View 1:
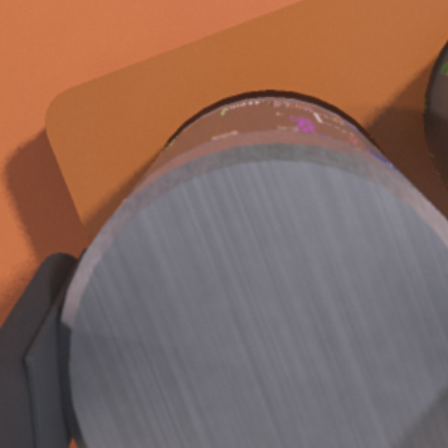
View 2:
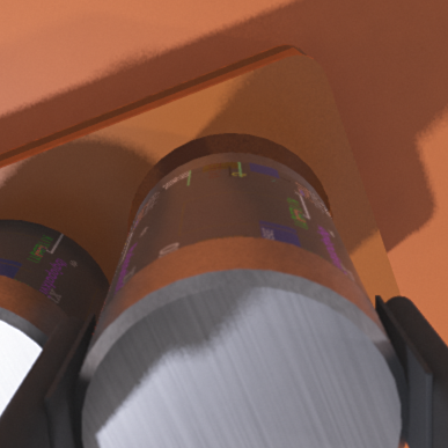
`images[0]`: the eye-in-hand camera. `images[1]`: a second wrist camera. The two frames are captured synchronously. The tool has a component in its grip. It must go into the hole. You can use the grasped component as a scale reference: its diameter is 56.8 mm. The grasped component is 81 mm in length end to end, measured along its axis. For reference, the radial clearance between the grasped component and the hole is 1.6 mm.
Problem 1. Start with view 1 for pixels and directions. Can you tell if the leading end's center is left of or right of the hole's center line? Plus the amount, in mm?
Left, 0.2 mm
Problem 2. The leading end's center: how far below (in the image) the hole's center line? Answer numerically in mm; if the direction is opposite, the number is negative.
-0.9
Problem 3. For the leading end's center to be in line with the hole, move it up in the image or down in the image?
Down
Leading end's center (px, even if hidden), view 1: (270, 226)
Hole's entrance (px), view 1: (271, 220)
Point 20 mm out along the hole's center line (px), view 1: (271, 240)
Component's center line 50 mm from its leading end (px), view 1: (274, 294)
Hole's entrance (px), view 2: (231, 234)
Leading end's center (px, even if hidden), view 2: (232, 250)
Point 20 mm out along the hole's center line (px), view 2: (232, 260)
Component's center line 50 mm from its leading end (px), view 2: (237, 339)
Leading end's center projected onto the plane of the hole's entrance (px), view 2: (231, 236)
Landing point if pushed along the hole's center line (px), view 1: (270, 216)
